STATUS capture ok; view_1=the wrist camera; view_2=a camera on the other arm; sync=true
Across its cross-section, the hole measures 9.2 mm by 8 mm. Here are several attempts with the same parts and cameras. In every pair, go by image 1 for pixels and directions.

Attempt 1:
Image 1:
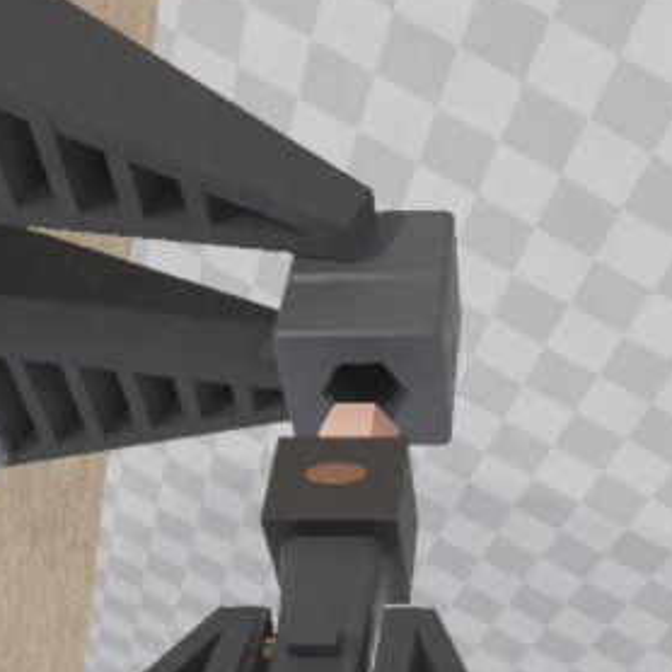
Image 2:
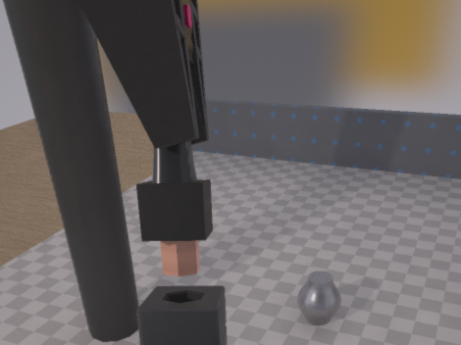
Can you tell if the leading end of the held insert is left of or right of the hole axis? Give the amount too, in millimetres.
0.0 mm
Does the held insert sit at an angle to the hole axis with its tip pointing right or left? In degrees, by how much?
0°
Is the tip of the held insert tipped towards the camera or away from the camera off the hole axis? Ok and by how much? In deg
0°
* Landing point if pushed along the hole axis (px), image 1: (365, 393)
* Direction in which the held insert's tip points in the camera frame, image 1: [0.05, -0.76, 0.64]

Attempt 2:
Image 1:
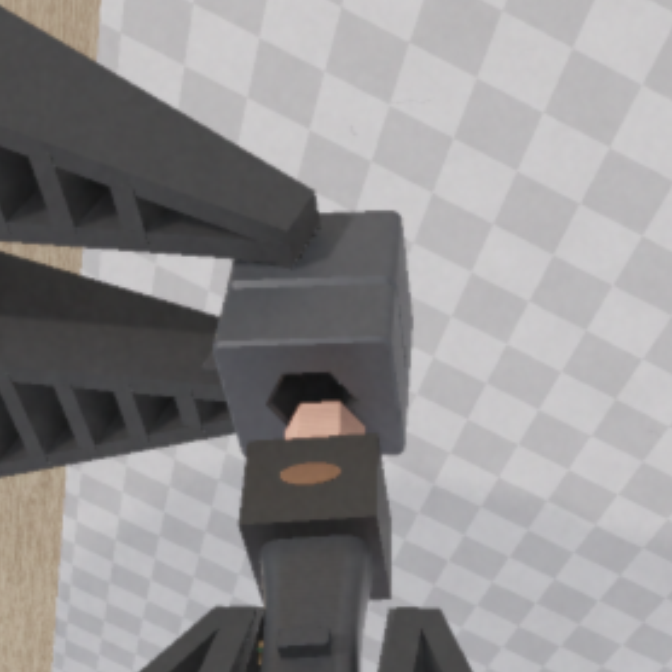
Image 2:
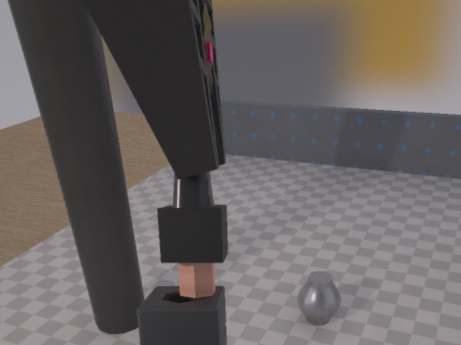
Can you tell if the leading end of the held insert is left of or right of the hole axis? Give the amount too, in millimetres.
Right, 1.7 mm
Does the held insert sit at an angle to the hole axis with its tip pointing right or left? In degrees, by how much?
Left, 3°
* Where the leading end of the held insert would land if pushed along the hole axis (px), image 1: (325, 424)
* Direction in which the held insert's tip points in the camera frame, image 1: [-0.04, -0.77, 0.64]
